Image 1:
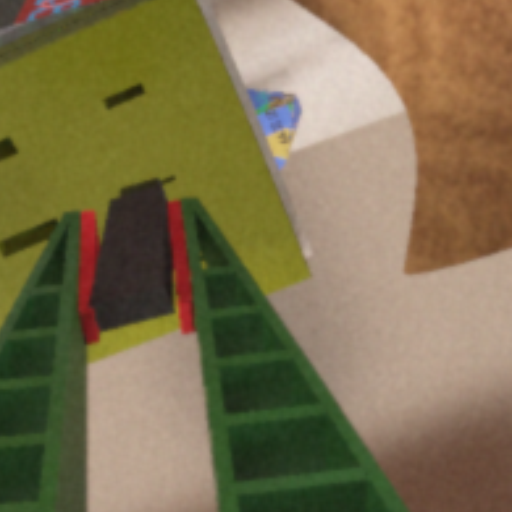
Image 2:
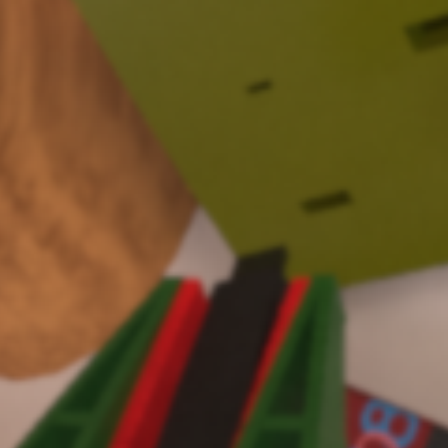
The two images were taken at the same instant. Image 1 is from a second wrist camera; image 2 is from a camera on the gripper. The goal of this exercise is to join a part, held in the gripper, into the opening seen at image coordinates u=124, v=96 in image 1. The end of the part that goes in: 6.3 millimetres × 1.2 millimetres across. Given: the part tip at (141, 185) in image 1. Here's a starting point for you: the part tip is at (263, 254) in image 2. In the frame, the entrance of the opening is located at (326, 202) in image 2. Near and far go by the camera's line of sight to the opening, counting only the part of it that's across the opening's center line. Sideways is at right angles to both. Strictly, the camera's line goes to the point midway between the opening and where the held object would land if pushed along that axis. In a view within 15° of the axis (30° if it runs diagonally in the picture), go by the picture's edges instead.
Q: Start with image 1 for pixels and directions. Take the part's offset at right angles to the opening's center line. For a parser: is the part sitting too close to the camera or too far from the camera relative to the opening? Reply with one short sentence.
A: It is too far from the camera.

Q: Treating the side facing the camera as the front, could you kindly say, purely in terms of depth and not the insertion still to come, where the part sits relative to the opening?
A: Behind it
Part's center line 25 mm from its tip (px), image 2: (214, 426)
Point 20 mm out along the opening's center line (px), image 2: (277, 311)
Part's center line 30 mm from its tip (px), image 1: (132, 296)

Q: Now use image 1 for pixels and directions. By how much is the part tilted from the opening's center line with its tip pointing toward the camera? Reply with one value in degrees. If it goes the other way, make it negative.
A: -1

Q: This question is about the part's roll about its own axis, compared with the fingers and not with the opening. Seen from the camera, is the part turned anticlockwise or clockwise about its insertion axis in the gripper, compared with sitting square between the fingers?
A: Anticlockwise
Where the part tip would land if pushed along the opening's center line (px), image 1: (132, 134)

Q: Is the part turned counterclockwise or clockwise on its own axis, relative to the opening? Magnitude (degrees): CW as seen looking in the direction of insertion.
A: Clockwise, 4°
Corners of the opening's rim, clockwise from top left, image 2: (298, 202), (346, 189), (354, 202), (306, 215)
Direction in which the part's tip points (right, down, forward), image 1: [0.07, -0.55, 0.83]

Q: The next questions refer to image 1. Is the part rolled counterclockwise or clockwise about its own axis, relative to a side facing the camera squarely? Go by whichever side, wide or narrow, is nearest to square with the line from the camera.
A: Counterclockwise
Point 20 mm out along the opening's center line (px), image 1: (133, 149)

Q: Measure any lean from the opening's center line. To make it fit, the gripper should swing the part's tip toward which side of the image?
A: Left

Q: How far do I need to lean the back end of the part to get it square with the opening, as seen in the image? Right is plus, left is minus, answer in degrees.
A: 7°
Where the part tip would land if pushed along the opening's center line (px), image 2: (311, 156)

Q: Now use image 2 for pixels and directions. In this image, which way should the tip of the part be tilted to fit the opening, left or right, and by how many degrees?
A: Right, 6 degrees

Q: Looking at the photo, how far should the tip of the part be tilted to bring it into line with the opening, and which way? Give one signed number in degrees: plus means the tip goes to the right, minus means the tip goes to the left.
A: 6°
